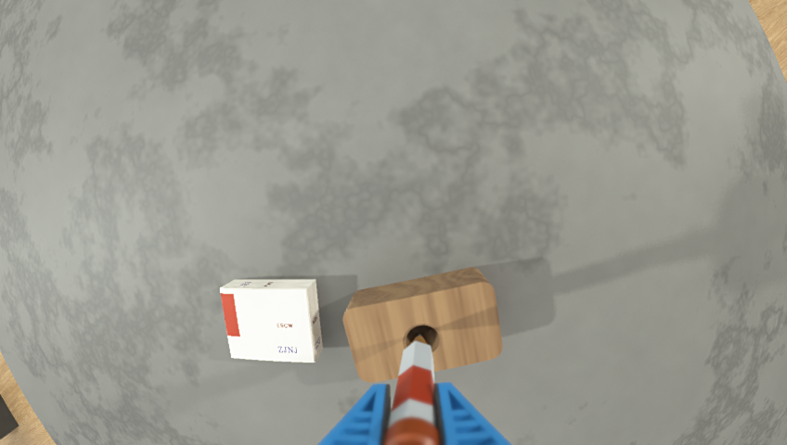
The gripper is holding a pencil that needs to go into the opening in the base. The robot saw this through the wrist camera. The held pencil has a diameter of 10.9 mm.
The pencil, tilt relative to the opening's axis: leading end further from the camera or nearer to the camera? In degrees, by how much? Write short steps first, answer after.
Leading end at [419, 335]
50 mm back along its center line: [416, 384]
If it were straight, that would be at [424, 403]
The difference has a component of 18.5 px nearer to the camera
At about 2.9 px/mm, that's 18.5 / 2.9 = 6.4 mm
Its rear end leans asin(6.4 / 50) = 7° that way, so its leading end points further from the camera
=> 7° further
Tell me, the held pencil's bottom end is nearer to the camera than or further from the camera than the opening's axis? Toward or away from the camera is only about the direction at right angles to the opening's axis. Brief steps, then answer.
Leading end at [419, 335], opening at [422, 341]
Gap along the axis ≈ 4.0 mm
Pushed straight in, it lands at [419, 331]
Its miss has a component of 10.4 px nearer to the camera
Scale that way ≈ 2.15 px/mm
Offset = 10.4 / 2.15 = 4.8 mm
=> nearer
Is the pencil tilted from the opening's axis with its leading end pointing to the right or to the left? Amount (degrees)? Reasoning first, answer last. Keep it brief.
Leading end at [419, 335]
50 mm back along its center line: [416, 384]
If it were straight, that would be at [424, 403]
The difference has a component of 6.5 px to the left
At about 3.57 px/mm, that's 6.5 / 3.57 = 1.8 mm
Its rear end leans asin(1.8 / 50) = 2° that way, so its leading end points to the right
=> 2° right
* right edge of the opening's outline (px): [439, 340]
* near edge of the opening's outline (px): [421, 326]
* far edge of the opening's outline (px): [424, 356]
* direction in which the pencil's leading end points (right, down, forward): [0.09, 0.02, 1.00]
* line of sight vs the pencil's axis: 16°
